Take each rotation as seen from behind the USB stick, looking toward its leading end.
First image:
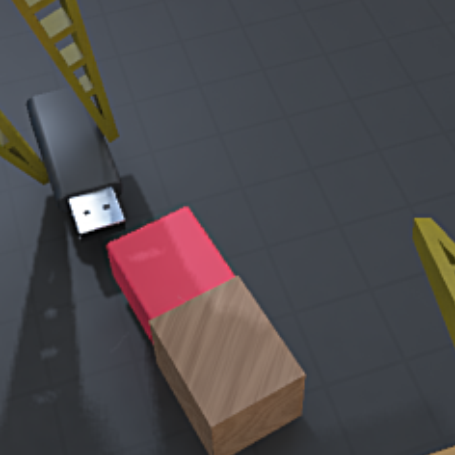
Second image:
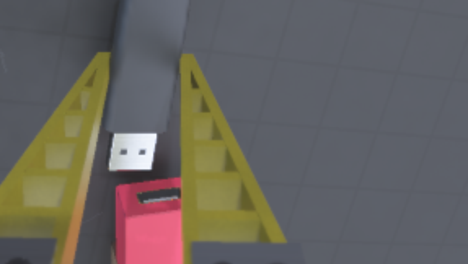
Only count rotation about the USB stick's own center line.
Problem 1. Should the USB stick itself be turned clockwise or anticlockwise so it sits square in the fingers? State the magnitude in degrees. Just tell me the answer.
17° clockwise

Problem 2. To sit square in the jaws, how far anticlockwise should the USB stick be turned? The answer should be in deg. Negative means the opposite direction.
-17
